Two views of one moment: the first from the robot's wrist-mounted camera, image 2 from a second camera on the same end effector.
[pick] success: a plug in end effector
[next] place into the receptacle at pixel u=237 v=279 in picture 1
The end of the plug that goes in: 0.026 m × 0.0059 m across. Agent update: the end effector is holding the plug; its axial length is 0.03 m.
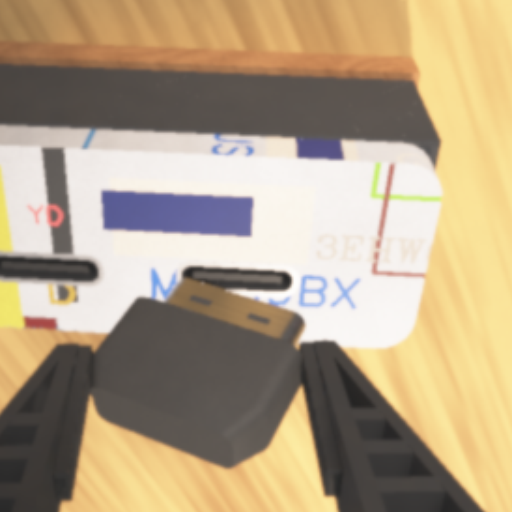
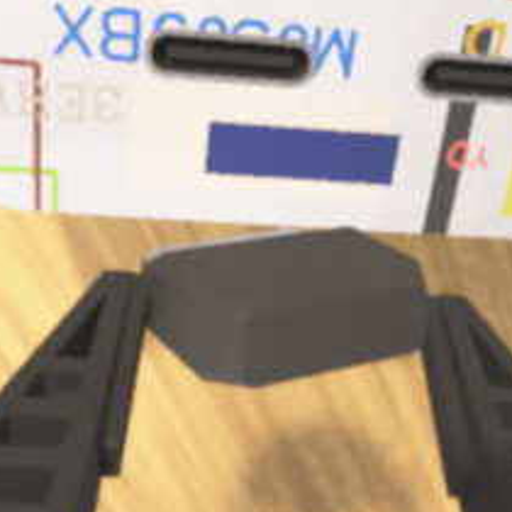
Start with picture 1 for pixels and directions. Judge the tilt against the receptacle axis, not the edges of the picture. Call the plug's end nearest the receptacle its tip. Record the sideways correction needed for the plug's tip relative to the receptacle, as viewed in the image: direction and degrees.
Left, 23°
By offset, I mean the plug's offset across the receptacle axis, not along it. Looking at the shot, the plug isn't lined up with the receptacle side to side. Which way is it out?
Right
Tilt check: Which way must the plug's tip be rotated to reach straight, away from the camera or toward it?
The tip must be rotated 13° away from the camera.
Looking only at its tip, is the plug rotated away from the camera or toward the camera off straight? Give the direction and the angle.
Toward the camera, 13°
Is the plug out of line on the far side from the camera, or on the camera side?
On the camera side, 16.9 mm.
